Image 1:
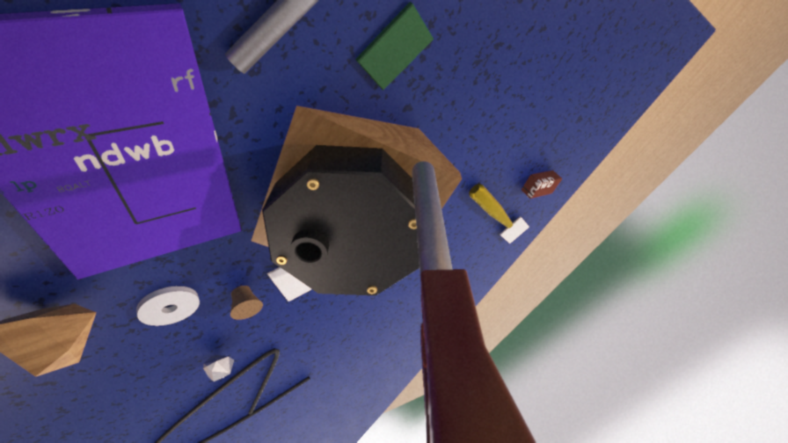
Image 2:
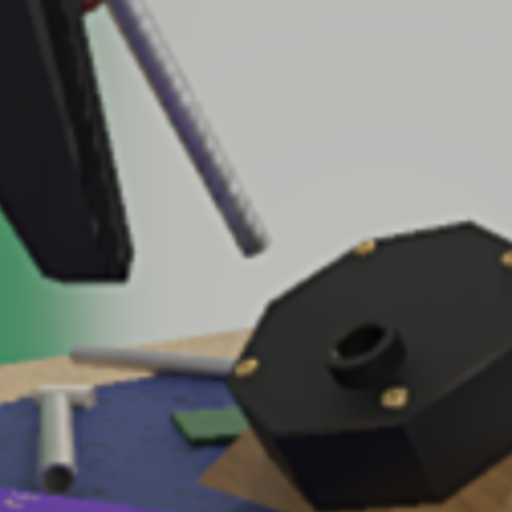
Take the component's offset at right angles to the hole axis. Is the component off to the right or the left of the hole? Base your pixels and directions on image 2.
It's off to the left.
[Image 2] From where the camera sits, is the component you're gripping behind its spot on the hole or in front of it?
Behind
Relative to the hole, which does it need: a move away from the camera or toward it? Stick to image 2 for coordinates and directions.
toward
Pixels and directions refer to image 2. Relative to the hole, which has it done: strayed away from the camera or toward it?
away
